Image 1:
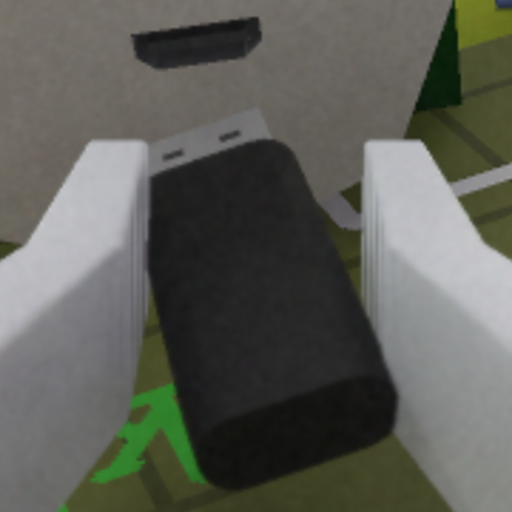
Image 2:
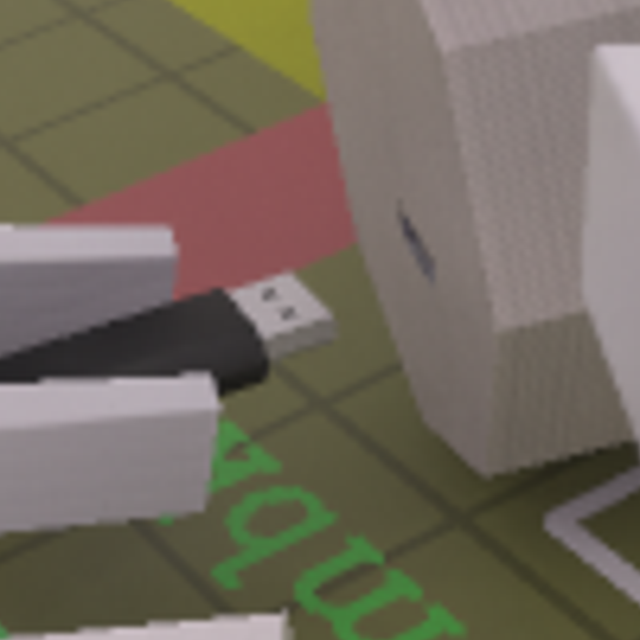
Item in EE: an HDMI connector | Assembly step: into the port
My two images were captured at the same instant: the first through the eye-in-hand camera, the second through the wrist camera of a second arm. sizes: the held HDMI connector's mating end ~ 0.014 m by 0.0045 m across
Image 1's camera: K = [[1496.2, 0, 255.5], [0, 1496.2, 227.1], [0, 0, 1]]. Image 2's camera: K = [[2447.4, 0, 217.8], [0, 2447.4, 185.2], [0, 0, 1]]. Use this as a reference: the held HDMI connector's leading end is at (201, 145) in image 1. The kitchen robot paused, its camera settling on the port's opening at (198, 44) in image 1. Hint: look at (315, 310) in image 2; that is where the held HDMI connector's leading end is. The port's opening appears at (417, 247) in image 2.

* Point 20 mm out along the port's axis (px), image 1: (201, 130)
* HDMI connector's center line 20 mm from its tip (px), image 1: (233, 240)
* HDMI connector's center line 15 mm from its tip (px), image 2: (195, 348)
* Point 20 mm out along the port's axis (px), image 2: (250, 287)
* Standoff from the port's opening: 12.8 mm
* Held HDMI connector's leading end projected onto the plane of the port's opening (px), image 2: (419, 284)
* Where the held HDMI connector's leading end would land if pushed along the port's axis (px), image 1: (199, 90)
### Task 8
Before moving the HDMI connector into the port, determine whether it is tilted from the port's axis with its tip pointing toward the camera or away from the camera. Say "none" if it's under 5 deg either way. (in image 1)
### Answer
none
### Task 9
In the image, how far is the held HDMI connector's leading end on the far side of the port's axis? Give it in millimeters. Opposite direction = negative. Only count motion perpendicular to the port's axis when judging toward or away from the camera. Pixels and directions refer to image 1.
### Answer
+5.7
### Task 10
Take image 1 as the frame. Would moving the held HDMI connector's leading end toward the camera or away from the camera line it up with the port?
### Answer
Toward
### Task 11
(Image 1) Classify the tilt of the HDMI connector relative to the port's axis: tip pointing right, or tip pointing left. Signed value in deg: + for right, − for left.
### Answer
-8
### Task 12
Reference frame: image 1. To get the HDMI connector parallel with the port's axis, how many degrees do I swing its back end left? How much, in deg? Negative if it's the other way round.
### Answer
+8
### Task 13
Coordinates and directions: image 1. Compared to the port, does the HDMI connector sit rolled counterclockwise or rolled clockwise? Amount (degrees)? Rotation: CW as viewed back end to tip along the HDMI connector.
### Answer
Counterclockwise, 8 deg
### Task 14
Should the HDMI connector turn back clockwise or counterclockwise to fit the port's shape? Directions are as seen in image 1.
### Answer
clockwise
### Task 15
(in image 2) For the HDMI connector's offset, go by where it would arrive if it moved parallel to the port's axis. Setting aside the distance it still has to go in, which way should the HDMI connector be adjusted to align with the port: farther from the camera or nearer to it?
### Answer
Nearer
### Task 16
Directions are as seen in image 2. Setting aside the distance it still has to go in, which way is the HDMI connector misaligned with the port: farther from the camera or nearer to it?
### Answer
Farther
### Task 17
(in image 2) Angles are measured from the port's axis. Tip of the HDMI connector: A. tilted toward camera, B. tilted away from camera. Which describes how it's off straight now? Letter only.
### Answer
B
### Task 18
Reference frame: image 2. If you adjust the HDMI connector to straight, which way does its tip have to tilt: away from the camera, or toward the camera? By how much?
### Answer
Toward the camera, 7 degrees
